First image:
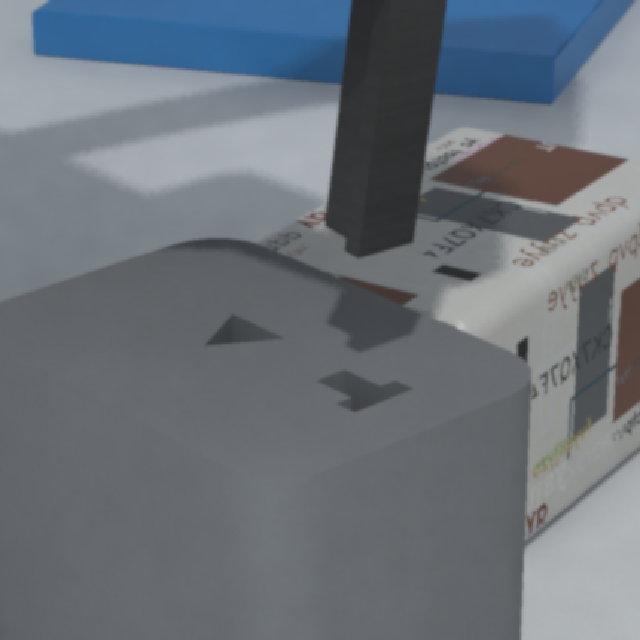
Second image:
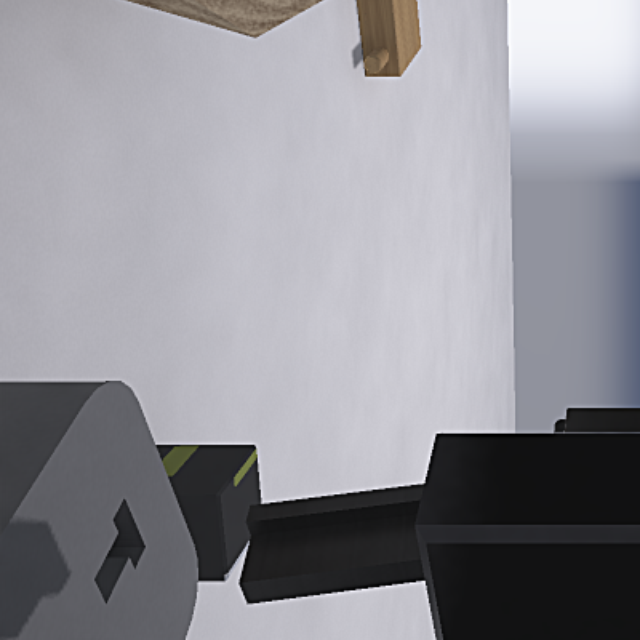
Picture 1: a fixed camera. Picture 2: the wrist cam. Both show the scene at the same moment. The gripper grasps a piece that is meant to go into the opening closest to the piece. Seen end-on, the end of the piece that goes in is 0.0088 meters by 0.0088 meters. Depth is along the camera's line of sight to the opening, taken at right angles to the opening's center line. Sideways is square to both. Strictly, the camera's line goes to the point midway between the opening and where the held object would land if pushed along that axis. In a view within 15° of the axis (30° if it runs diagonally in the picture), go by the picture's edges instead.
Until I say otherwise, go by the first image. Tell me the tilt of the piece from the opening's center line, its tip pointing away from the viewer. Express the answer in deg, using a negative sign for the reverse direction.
+3
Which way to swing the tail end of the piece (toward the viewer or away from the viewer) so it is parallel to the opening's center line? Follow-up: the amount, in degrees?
Away, 3 degrees
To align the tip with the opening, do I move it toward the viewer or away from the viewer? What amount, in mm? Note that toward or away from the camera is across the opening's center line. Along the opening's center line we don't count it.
Toward, 4.5 mm
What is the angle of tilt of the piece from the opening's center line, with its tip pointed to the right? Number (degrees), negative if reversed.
-6
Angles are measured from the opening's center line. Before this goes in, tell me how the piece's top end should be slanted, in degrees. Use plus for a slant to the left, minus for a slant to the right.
+6°
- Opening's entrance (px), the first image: (357, 387)
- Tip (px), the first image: (361, 236)
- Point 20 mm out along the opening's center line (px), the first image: (358, 235)
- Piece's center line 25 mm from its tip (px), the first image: (386, 40)
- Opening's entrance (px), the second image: (118, 556)
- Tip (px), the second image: (251, 560)
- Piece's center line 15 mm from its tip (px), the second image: (379, 543)
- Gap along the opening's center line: 18.0 mm
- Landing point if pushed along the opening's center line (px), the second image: (98, 561)
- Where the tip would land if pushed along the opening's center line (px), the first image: (360, 371)
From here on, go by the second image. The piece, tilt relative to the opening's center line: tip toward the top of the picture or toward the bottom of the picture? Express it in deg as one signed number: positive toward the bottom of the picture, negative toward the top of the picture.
+7
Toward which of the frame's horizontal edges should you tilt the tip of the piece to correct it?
Toward the top edge
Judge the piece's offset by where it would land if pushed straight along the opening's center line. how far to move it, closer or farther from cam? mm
farther, 4.5 mm
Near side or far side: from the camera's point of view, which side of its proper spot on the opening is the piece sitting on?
Near side
